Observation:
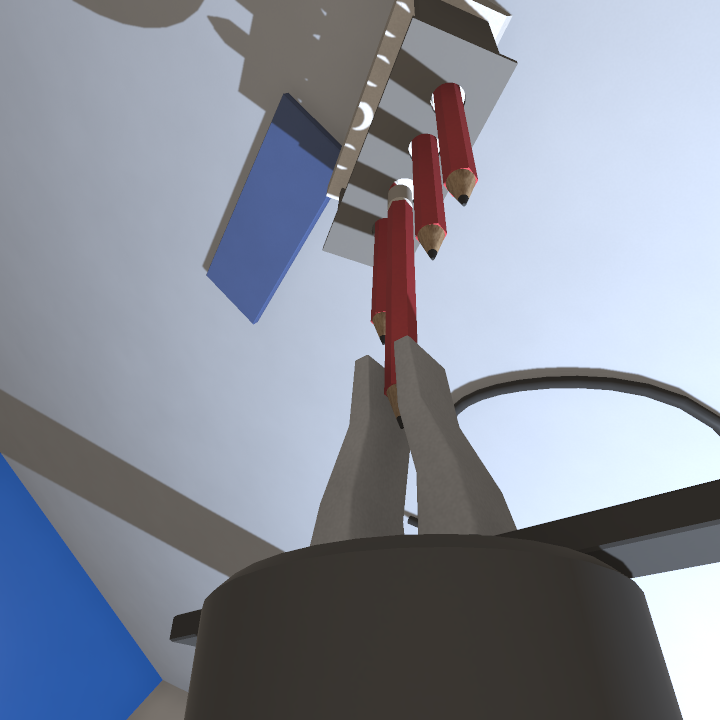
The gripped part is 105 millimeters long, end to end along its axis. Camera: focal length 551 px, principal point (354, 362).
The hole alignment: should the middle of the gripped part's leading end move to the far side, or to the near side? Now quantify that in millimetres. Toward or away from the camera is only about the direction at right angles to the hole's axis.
1 mm to the near side

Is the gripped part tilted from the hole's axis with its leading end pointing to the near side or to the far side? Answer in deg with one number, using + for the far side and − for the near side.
0
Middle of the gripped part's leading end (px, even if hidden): (399, 194)
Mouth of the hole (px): (404, 192)
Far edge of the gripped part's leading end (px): (400, 202)
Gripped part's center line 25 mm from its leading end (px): (400, 233)
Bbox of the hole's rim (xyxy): [389, 178, 419, 205]
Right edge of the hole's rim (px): (419, 191)
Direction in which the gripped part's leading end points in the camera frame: [0.05, -0.73, 0.68]
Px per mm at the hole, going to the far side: 2.5
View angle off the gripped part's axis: 30°
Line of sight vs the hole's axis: 30°
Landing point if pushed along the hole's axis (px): (399, 193)
